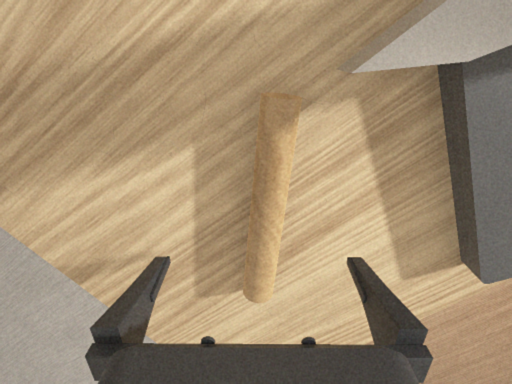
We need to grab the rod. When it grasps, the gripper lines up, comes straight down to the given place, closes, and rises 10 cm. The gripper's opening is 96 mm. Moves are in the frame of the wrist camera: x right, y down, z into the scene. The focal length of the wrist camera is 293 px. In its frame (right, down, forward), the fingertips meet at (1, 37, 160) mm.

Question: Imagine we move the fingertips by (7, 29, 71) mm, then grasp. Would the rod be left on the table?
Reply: No

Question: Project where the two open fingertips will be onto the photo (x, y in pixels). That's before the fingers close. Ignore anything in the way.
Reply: (205, 275) and (327, 276)

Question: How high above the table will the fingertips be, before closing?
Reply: 10 mm

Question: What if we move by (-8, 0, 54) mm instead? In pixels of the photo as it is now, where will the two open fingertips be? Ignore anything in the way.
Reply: (181, 242) and (313, 242)
